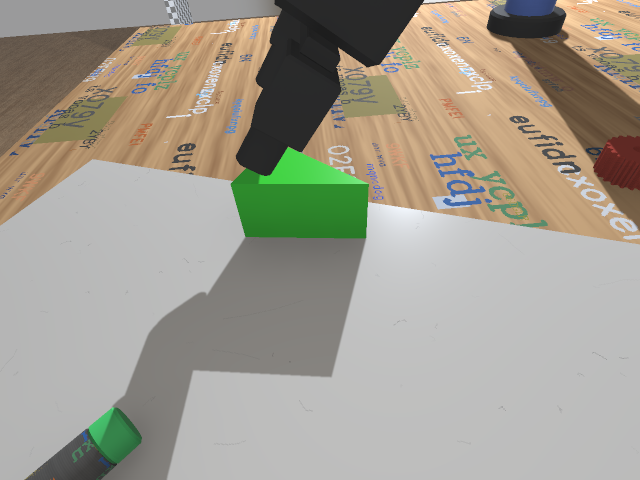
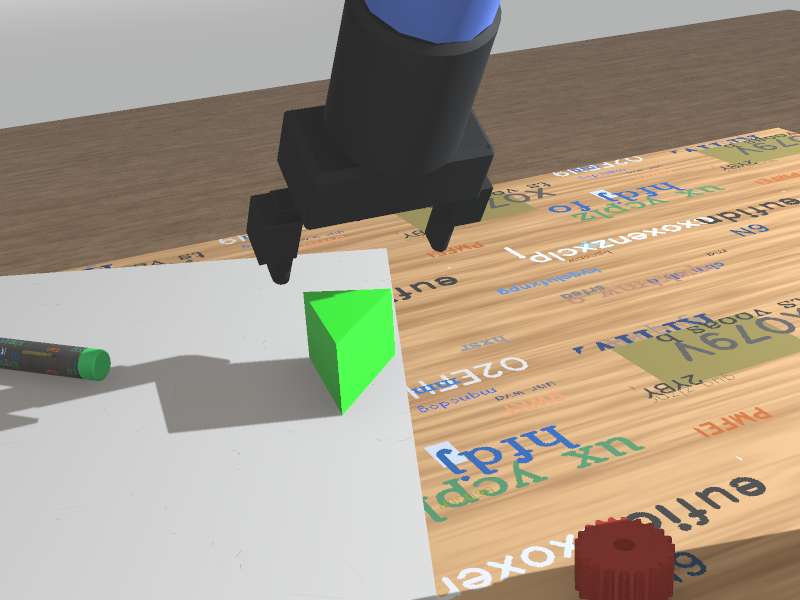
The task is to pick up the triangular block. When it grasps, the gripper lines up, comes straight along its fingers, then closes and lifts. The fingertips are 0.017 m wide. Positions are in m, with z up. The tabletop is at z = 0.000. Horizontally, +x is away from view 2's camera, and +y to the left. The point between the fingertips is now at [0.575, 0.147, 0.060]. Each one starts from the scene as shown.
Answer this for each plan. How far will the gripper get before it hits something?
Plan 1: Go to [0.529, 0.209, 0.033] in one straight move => About 0.051 m
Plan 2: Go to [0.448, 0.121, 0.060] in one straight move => All the way
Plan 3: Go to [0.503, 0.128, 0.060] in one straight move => All the way
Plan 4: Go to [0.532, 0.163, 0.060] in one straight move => All the way
